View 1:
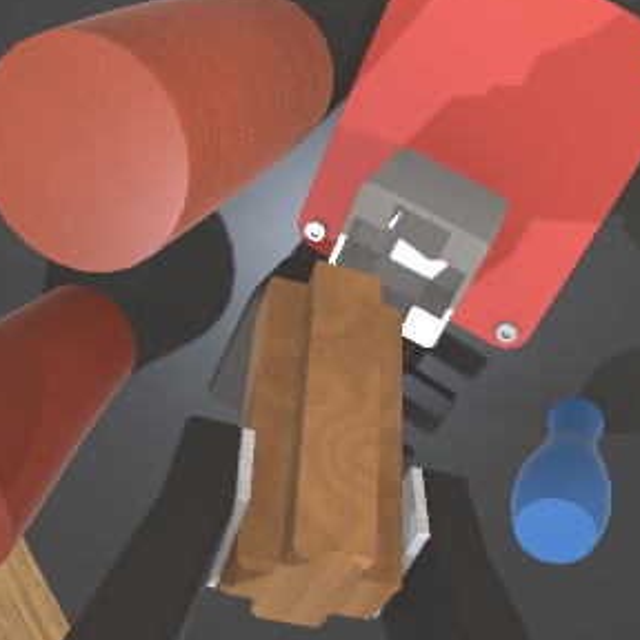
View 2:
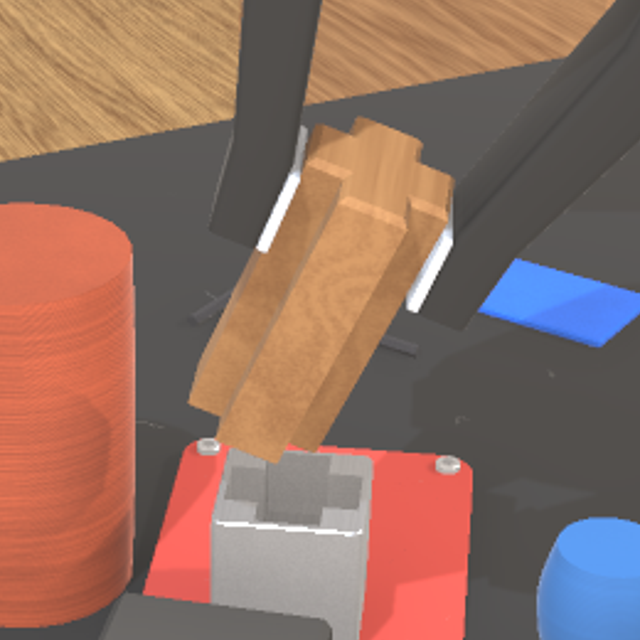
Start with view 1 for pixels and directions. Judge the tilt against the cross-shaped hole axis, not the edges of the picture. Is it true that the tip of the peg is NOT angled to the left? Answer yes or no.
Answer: no
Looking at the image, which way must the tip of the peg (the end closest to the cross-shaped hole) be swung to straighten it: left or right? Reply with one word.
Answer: right
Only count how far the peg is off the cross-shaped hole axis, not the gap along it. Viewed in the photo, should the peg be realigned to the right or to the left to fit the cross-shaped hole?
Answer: Right
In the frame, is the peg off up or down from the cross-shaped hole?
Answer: down
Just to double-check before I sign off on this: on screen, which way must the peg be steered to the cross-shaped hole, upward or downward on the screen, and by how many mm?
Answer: Upward, 2.1 mm
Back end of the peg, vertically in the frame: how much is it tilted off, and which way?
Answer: 18°, down
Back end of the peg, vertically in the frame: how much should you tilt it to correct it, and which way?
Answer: 18°, up
